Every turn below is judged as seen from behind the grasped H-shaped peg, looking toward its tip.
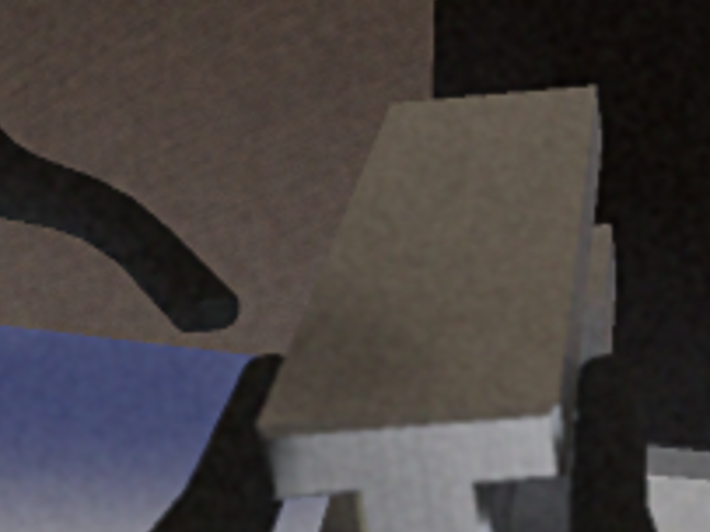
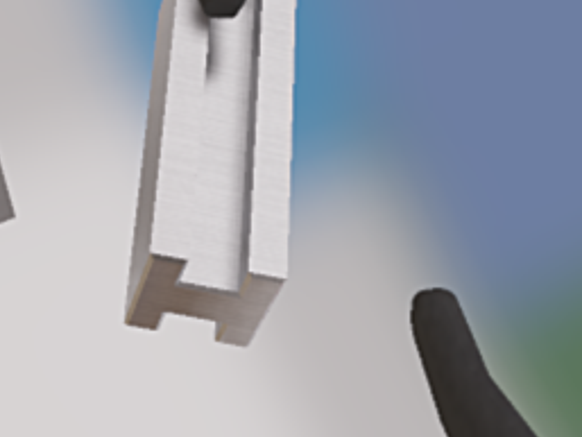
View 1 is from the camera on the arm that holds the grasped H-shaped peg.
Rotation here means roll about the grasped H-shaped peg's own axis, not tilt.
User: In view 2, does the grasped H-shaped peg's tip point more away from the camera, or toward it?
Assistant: Toward

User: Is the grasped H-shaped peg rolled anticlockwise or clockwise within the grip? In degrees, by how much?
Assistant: Anticlockwise, 5 degrees
